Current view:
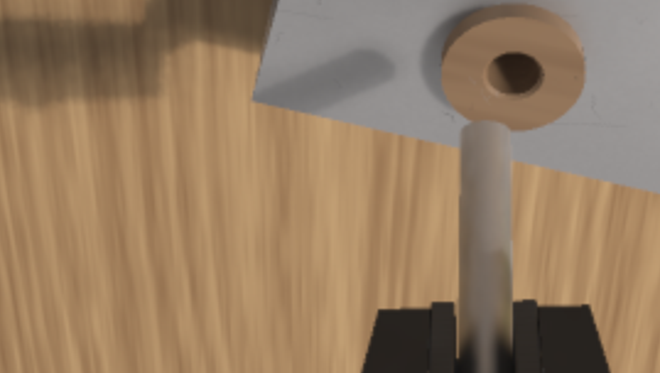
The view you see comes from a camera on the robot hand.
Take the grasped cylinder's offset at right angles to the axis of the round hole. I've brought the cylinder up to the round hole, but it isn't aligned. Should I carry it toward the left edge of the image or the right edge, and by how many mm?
The right edge, 3 mm
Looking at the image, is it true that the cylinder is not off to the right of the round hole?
Yes
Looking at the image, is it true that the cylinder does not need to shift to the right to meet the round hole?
No
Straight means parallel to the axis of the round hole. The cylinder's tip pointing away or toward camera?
toward
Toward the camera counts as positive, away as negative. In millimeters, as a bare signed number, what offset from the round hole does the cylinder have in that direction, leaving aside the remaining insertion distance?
1
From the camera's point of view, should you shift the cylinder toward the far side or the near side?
The far side
